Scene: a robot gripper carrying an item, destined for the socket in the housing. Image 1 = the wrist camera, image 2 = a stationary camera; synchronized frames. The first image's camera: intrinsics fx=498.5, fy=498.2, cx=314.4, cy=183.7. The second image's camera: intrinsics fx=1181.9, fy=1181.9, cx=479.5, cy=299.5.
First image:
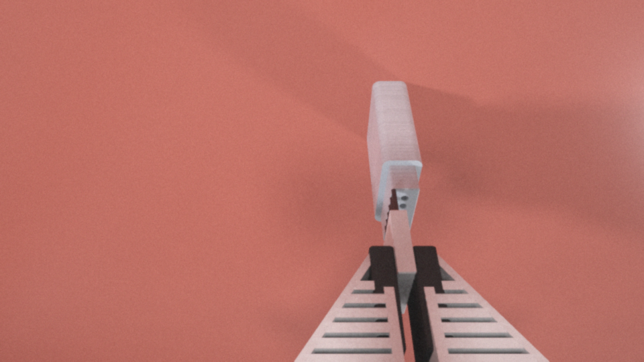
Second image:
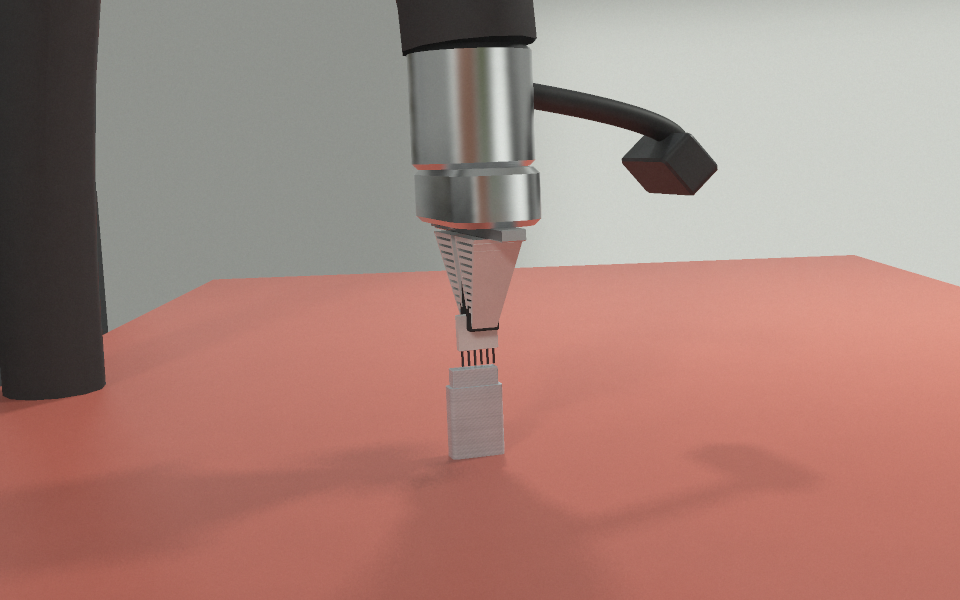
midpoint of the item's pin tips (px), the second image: (478, 364)
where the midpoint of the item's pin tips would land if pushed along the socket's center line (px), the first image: (389, 208)
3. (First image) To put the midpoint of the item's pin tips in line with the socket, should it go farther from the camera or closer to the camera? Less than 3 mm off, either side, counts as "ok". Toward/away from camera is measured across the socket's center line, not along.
farther
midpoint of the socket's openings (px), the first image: (400, 217)
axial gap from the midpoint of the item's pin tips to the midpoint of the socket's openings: 0.3 mm
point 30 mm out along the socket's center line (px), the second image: (470, 311)
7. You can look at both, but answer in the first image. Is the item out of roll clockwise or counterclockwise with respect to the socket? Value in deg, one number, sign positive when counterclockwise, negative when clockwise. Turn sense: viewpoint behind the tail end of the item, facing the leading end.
0
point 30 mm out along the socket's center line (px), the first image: (413, 307)
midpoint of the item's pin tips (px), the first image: (390, 209)
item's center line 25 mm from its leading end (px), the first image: (400, 284)
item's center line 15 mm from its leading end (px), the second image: (477, 337)
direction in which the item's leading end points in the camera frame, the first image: [-0.01, -0.76, 0.65]
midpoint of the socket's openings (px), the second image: (473, 367)
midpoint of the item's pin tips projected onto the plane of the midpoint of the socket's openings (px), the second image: (478, 365)
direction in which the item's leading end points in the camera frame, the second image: [0.05, 0.99, 0.14]
